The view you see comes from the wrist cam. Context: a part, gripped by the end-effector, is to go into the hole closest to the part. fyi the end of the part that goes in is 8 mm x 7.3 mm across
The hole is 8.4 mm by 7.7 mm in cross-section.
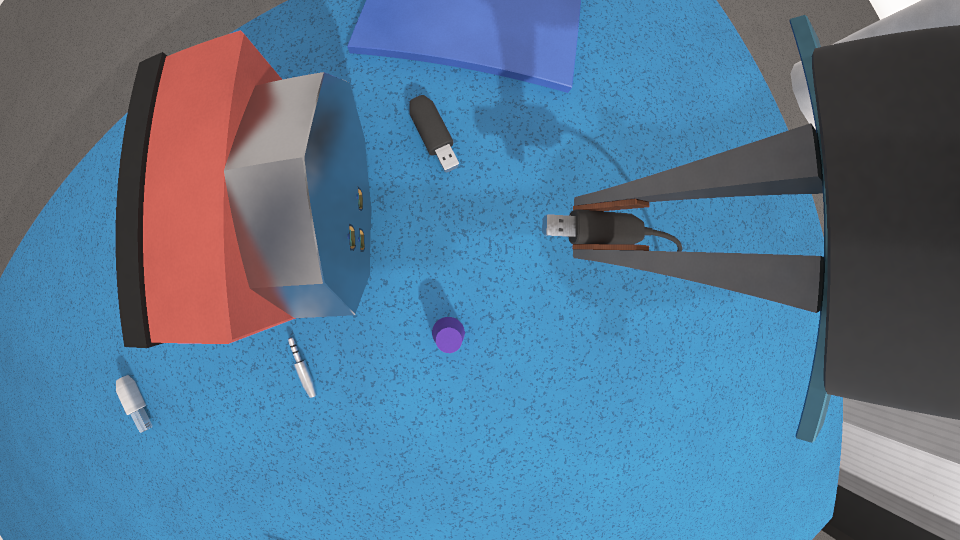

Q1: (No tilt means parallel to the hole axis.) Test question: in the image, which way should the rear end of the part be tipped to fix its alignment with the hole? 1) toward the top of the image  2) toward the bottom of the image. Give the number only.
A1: 1
